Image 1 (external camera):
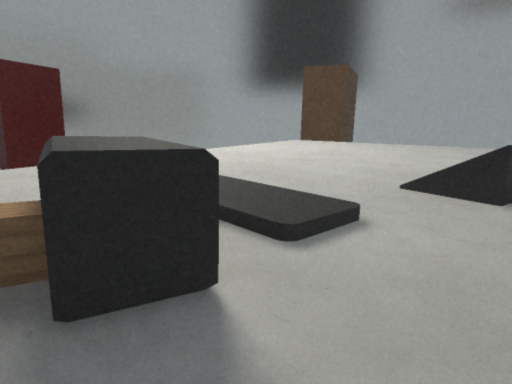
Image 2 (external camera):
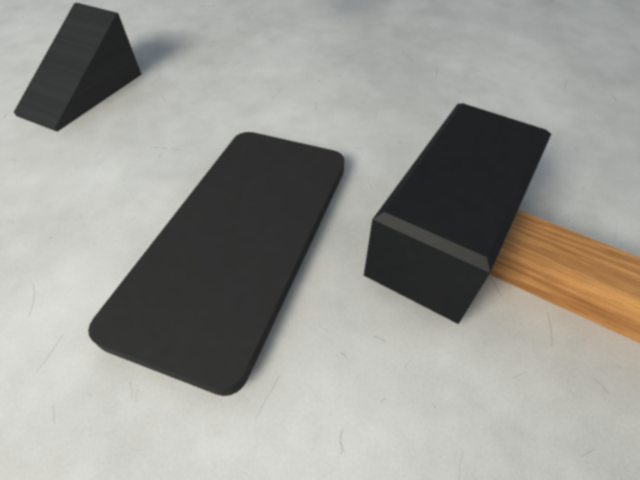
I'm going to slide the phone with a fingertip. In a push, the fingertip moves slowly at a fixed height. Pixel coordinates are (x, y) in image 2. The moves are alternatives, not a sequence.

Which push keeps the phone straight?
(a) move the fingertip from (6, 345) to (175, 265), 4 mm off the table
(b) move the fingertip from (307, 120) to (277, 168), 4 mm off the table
(b)
